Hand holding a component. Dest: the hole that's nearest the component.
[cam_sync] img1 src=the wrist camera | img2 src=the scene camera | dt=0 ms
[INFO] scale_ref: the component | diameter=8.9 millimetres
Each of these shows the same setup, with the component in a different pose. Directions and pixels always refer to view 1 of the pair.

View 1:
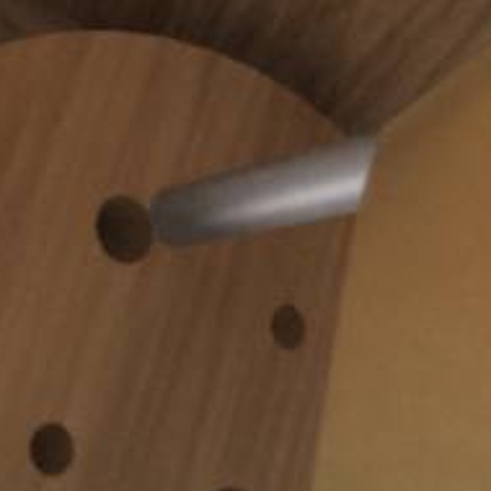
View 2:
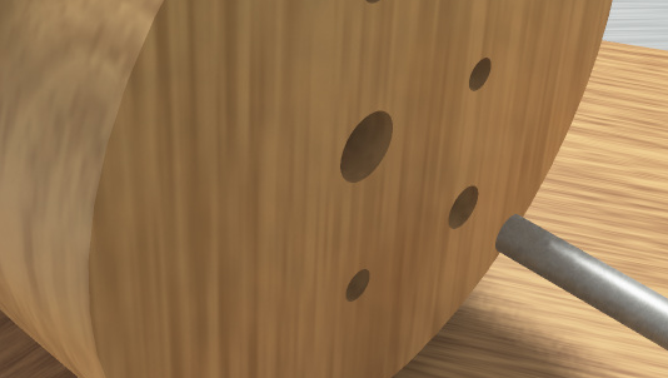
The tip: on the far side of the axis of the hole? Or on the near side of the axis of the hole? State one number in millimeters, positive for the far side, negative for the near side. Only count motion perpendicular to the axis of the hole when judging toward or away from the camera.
0
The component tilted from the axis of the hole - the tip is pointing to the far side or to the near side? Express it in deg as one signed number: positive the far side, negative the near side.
0
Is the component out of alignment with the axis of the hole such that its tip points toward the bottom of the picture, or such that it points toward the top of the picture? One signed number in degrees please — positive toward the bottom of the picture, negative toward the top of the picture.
0
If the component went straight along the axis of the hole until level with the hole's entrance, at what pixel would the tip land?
(124, 229)
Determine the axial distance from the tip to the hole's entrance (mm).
12

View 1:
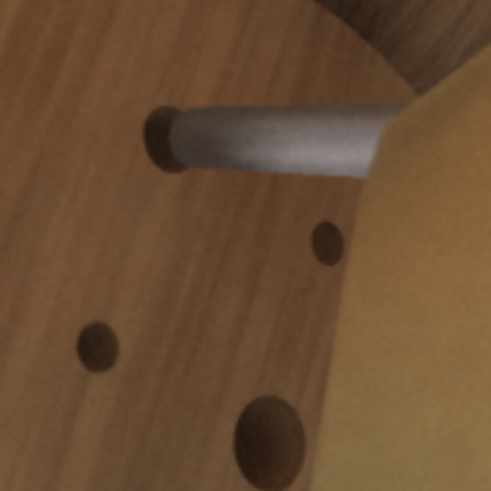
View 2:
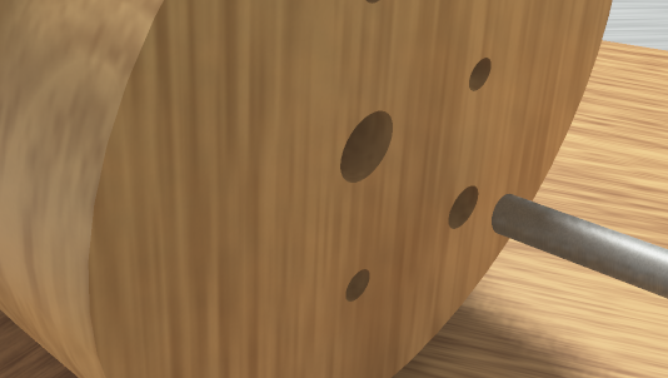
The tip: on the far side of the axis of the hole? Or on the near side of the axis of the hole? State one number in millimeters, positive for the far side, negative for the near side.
-3
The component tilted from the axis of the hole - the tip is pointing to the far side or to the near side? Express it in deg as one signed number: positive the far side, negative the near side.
7
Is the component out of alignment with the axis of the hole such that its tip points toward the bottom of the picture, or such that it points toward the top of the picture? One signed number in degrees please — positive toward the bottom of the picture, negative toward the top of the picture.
-10
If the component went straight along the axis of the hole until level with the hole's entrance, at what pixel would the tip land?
(156, 148)
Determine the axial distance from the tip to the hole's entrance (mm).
9

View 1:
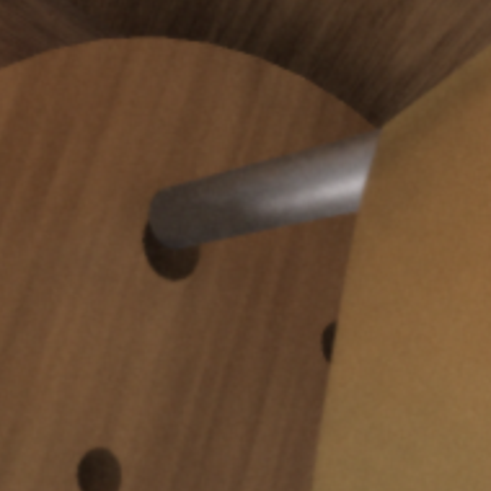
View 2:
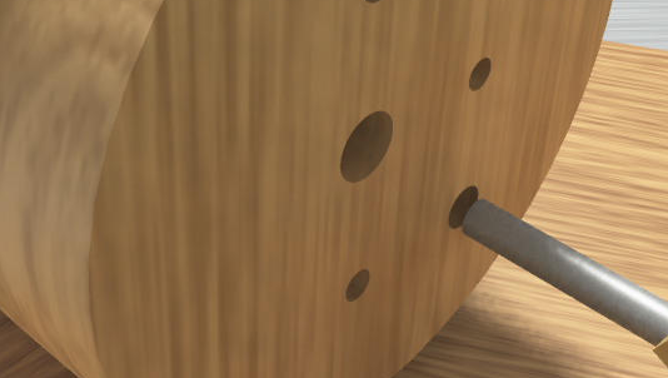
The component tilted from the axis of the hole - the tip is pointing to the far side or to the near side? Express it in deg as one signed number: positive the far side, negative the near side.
0
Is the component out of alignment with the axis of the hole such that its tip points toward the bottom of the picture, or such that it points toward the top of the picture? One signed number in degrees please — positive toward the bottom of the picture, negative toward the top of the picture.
0
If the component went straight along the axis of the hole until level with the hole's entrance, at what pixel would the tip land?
(166, 219)
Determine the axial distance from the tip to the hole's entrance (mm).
2

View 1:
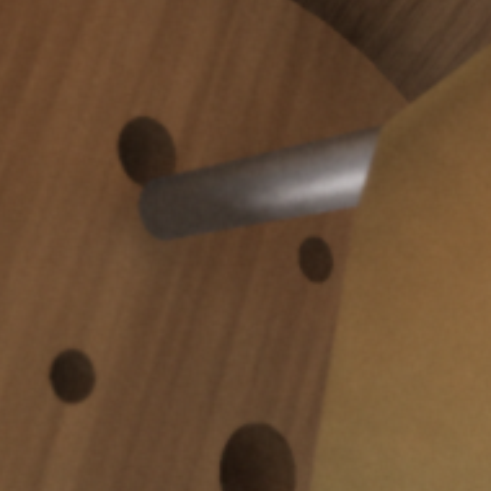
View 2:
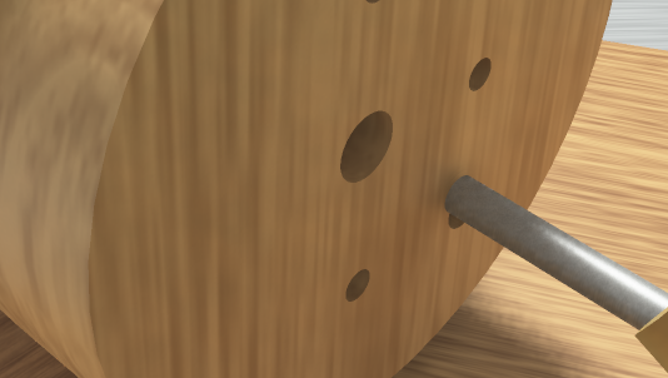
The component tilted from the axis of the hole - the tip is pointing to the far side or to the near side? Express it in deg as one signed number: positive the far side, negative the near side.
-2
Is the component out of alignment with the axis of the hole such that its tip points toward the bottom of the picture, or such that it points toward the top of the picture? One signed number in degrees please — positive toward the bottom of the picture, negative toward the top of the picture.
-2
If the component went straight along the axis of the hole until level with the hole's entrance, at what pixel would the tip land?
(157, 210)
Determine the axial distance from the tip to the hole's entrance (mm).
1

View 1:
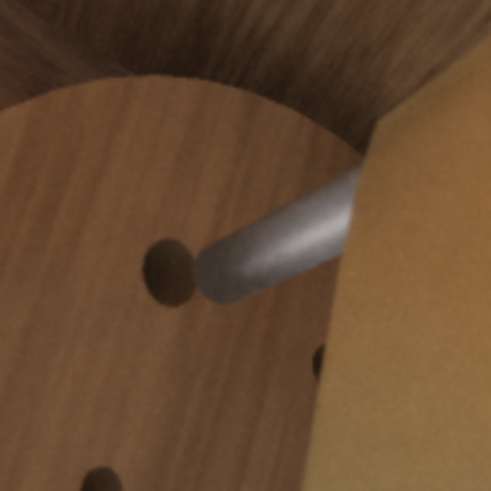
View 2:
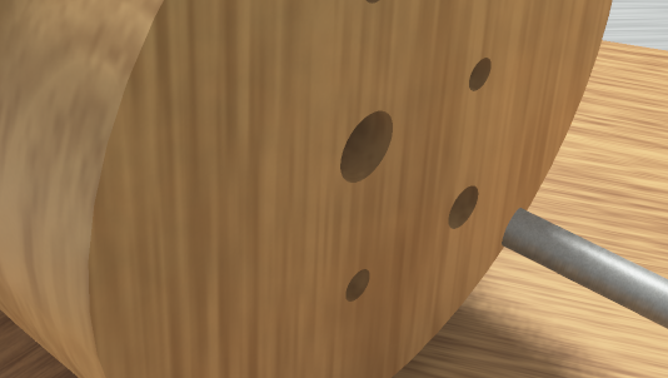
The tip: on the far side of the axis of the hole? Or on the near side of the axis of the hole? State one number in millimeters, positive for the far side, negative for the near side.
-1
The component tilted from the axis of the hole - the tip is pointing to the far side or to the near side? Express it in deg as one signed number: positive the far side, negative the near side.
5
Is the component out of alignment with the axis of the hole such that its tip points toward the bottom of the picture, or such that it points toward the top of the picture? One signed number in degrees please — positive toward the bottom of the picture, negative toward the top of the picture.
9
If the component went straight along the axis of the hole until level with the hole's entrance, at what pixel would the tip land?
(166, 284)
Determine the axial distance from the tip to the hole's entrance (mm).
12

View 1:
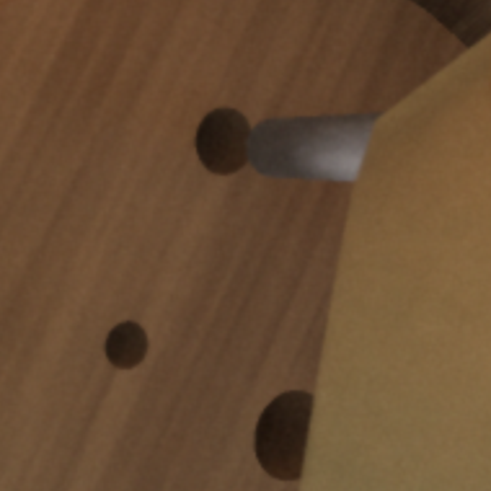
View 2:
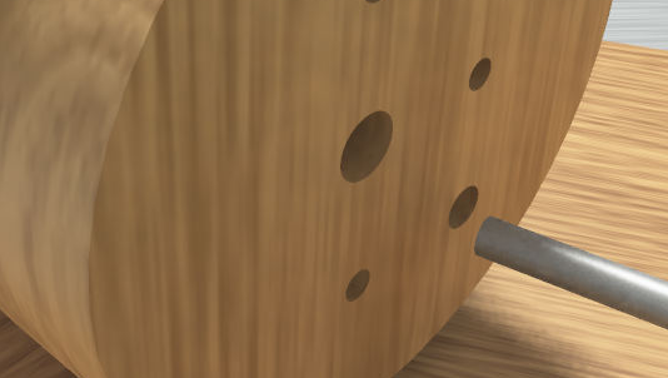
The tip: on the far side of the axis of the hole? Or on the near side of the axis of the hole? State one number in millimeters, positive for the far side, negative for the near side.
3
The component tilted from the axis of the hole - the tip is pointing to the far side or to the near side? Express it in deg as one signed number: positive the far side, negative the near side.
10
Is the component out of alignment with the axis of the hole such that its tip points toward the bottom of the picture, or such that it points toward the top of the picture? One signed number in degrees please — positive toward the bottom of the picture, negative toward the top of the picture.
2
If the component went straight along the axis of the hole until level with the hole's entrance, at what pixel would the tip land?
(243, 145)
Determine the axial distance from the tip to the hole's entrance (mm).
8
